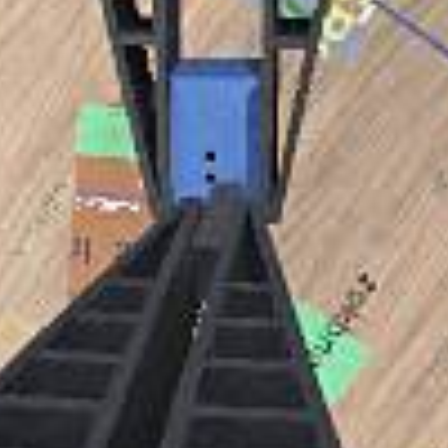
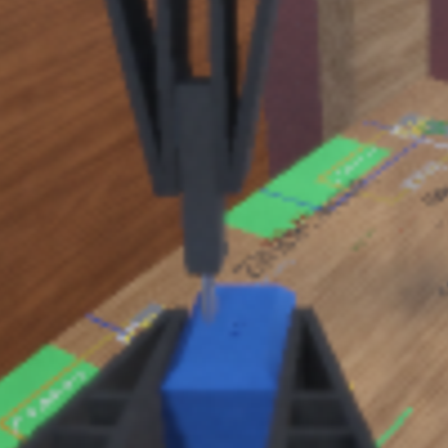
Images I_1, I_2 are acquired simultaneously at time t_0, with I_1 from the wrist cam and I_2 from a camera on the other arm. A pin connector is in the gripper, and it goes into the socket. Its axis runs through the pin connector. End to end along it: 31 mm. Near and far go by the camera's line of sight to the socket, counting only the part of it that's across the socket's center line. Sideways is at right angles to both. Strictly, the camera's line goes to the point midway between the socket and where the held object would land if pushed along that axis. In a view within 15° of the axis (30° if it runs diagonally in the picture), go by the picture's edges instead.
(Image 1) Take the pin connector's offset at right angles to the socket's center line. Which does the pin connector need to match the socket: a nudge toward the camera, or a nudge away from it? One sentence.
It needs a nudge toward the camera.
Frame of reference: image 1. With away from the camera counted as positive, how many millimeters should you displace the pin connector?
-2.1 mm
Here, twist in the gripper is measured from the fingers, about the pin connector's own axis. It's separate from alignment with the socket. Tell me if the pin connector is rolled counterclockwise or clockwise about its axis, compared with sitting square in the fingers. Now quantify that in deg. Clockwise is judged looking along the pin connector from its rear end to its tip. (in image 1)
Can't tell exactly from this view: somewhere between 30.0° clockwise and 5.0° counterclockwise. I'd look again from closer, or from another side.
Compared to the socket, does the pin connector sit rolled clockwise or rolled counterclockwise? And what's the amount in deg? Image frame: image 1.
Unclear from this view: somewhere between 24.0° clockwise and 12.0° counterclockwise. A closer look or another angle would help.
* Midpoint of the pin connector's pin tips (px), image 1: (234, 190)
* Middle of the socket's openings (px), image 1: (210, 167)
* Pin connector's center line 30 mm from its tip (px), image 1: (210, 269)
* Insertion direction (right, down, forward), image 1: [-0.01, -0.37, 0.93]
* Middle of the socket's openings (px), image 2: (235, 328)
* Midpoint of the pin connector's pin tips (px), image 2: (210, 316)
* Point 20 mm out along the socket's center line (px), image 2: (228, 176)
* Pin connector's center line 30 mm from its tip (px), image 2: (199, 91)
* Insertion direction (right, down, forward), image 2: [0.00, 0.91, 0.41]
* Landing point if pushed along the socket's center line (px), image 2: (210, 317)
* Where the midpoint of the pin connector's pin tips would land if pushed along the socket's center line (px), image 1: (234, 189)
